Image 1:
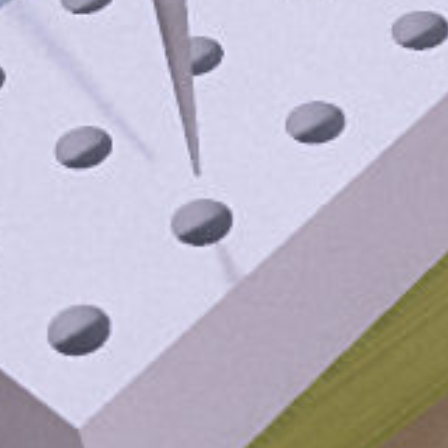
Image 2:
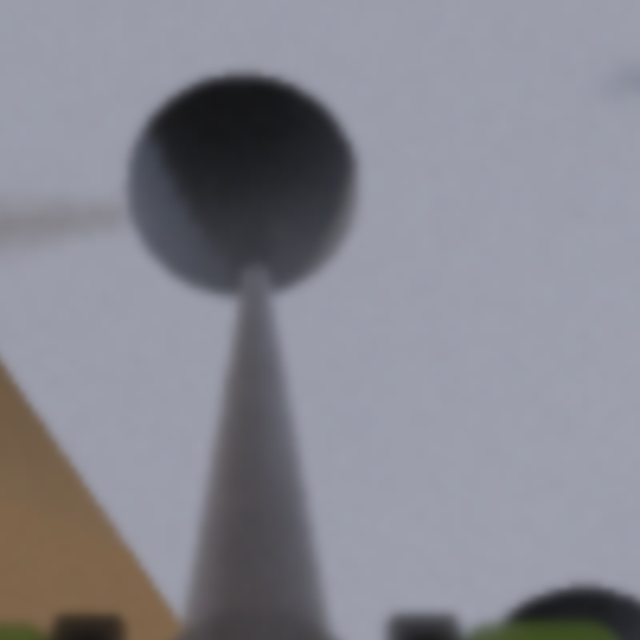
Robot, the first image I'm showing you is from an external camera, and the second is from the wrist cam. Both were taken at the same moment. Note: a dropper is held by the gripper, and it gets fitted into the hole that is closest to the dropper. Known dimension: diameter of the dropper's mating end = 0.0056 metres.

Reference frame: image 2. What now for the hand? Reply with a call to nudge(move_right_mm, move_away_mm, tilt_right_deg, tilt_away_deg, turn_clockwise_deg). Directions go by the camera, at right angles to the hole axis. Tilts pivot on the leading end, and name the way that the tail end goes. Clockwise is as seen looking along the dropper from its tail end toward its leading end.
nudge(-0.6, -0.7, 0, 0, 0)
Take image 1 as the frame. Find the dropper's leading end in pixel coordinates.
x=197, y=173
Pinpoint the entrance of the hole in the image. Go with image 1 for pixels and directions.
x=201, y=222
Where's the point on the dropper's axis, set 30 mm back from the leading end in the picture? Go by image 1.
x=176, y=40
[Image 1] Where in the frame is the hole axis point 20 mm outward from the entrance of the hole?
x=188, y=142
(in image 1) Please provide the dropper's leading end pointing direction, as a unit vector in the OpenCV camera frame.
[0.15, 0.60, 0.78]
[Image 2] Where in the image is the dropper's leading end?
x=256, y=277
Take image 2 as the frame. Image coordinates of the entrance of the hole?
x=242, y=186
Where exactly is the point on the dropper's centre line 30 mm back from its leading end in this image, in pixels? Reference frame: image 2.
x=256, y=537
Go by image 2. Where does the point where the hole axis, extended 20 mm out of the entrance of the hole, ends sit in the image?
x=241, y=324
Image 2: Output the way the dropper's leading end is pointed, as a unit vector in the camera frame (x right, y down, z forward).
[0.00, -0.19, 0.98]
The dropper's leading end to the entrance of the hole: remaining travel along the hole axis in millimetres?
11 mm
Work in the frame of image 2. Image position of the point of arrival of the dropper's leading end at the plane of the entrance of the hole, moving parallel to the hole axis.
x=256, y=201
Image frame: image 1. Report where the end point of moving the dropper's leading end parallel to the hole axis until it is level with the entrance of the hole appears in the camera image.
x=205, y=218
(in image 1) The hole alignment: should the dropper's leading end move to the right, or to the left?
left
